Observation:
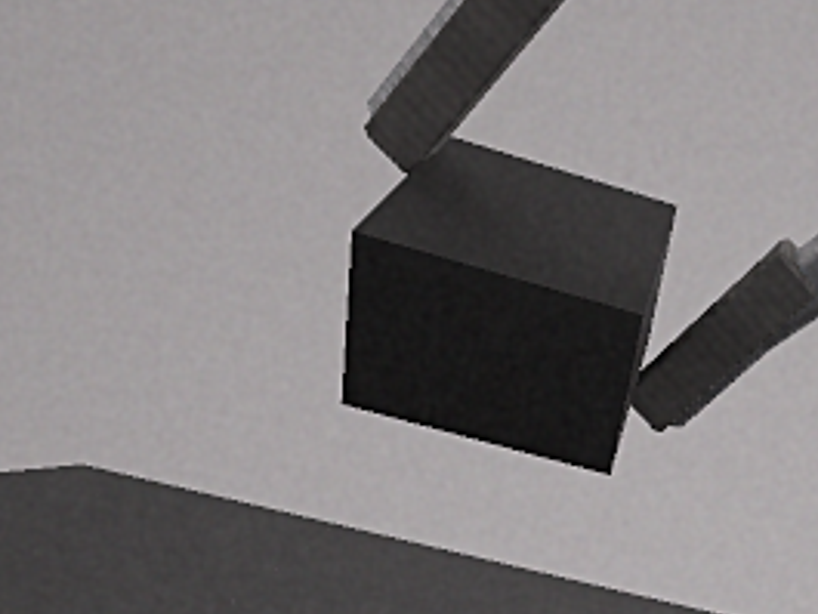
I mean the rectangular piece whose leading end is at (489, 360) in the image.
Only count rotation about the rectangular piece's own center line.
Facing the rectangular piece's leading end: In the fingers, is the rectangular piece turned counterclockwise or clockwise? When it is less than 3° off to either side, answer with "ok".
counterclockwise
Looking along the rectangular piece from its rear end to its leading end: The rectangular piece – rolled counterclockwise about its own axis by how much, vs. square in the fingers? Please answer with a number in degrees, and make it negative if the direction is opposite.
-32
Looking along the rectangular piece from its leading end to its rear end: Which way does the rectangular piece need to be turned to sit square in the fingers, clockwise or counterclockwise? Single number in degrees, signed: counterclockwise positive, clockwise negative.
-32
